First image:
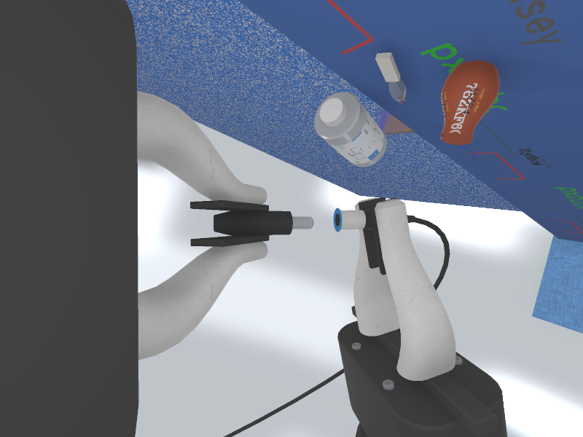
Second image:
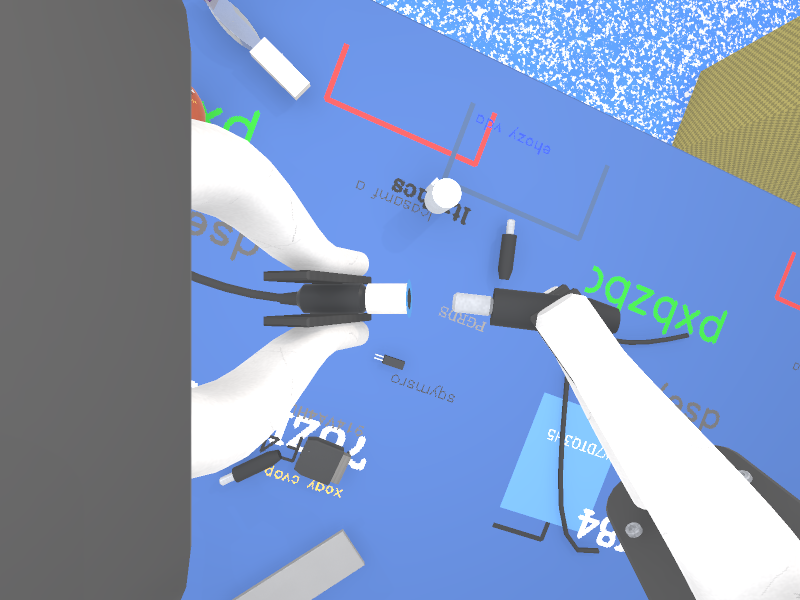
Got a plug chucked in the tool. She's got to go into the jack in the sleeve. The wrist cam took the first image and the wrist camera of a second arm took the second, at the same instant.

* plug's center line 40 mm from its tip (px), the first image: (221, 223)
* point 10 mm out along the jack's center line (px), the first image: (316, 220)
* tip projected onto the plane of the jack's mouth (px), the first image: (338, 222)
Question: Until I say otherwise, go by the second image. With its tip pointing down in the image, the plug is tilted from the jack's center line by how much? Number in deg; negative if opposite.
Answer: -6.6
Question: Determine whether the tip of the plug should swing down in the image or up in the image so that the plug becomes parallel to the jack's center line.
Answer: down
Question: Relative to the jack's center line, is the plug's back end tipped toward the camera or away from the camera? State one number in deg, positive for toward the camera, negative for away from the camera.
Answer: -1.3
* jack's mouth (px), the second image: (409, 298)
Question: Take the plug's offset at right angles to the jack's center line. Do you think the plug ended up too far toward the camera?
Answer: Yes
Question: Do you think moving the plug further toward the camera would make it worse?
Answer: Yes
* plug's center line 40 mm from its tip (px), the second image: (603, 319)
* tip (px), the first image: (312, 222)
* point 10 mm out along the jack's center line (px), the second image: (443, 298)
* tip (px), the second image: (452, 301)
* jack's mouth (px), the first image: (337, 219)
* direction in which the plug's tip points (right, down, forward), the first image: [0.95, 0.00, 0.32]
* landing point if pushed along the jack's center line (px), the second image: (408, 301)
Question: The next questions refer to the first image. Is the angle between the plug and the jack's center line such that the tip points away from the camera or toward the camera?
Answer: away
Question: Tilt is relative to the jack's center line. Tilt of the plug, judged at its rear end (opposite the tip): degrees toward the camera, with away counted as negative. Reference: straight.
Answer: 6.7°
